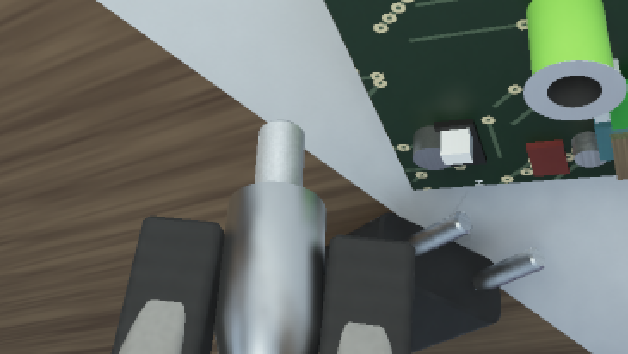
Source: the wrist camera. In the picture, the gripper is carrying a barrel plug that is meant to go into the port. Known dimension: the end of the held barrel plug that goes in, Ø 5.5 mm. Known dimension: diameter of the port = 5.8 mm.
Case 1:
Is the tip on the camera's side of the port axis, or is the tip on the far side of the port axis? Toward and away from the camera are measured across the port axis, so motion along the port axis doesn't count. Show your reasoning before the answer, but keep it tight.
Tip at (281, 129), port at (574, 91)
Gap along the axis ≈ 3.3 mm
Pushed straight in, it lands at (285, 107)
Its miss has a component of 27.0 px away from the camera
Scale that way ≈ 5.17 px/mm
Offset = 27.0 / 5.17 = 5.2 mm
So: Far side
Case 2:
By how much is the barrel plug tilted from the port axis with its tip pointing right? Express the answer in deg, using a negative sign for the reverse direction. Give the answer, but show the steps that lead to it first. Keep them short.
Tip at (281, 129)
20 mm back along its center line: (271, 284)
If it were straight, that would be at (257, 285)
The difference has a component of 15.0 px right
At about 9.44 px/mm, that's 15.0 / 9.44 = 1.6 mm
Its rear end leans asin(1.6 / 20) = 5° that way, so its tip points left
So: -5
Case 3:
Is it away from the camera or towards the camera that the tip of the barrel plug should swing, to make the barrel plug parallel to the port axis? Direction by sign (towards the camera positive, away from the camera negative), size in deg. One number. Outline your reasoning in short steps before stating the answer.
Tip at (281, 129)
20 mm back along its center line: (271, 284)
If it were straight, that would be at (257, 285)
The difference has a component of 2.4 px towards the camera
At about 4.4 px/mm, that's 2.4 / 4.4 = 0.5 mm
Its rear end leans asin(0.5 / 20) = 1° that way, so its tip points away from the camera
So: 1
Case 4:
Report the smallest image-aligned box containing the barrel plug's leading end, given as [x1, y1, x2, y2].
[266, 119, 297, 138]
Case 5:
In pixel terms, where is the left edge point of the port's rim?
(547, 90)
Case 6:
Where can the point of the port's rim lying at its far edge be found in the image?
(570, 106)
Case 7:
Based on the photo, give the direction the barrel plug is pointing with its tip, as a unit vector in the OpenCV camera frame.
[0.07, -0.73, 0.68]
